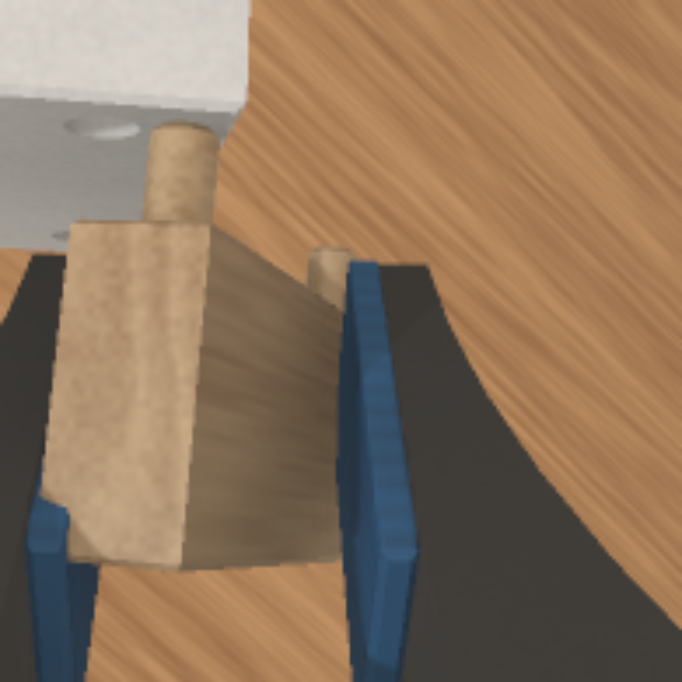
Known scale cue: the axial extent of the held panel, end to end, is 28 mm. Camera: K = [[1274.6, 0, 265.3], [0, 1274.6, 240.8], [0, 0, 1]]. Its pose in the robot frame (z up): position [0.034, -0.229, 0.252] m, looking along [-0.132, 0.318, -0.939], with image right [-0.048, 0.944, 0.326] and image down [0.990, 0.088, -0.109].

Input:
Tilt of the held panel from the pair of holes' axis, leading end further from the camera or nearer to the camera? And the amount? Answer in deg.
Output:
0°
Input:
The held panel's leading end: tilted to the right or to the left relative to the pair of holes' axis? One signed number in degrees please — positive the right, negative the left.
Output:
3
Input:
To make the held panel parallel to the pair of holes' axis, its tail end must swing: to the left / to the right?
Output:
right
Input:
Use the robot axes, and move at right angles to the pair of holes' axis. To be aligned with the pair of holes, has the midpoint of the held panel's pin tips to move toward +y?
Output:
no
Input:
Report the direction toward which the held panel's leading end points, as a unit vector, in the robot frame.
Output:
[-1.00, 0.05, -0.06]
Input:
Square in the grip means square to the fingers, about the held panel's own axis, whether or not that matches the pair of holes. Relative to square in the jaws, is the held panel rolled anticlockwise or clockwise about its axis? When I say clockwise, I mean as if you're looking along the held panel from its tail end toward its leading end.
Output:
anticlockwise
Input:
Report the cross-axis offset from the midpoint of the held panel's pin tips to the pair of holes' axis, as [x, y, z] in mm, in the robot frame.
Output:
[0.5, -13.5, -6.6]
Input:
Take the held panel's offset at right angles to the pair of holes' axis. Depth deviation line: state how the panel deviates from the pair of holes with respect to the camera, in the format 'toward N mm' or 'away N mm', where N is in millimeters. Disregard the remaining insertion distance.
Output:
toward 2.9 mm
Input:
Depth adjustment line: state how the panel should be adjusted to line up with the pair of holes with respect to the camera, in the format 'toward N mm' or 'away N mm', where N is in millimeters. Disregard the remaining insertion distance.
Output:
away 2.9 mm
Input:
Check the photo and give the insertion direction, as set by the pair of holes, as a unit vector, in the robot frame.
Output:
[-1.00, 0.00, -0.07]
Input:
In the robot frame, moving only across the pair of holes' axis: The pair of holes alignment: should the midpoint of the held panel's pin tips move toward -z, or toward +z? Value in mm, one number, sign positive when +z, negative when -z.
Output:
-6.6
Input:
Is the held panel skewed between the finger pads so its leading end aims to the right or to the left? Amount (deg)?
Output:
right, 3°
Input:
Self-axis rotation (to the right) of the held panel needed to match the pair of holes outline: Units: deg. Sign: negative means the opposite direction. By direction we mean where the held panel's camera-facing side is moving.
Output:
29
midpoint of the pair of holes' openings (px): [87, 191]
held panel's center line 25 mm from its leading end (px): [246, 522]
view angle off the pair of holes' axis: 77°
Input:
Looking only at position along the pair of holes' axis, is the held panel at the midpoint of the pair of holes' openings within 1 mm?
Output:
yes
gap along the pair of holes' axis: 0.7 mm
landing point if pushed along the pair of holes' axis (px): [272, 190]
